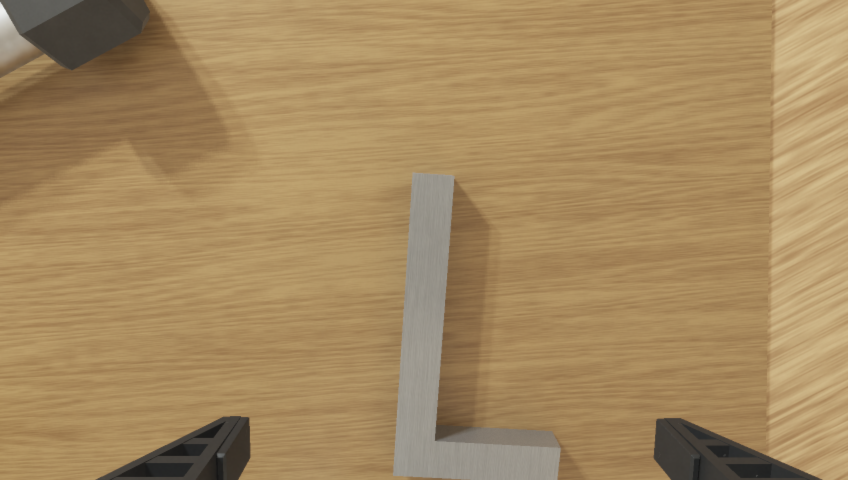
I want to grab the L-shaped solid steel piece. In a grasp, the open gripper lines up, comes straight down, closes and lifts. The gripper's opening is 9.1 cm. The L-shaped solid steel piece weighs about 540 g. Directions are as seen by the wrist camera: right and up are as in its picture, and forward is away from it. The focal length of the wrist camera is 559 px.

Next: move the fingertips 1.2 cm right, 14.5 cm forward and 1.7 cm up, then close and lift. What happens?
It swings in the fingers, since they grip too far from its center of mass.

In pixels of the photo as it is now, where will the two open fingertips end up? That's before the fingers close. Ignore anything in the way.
[368, 295] and [555, 296]
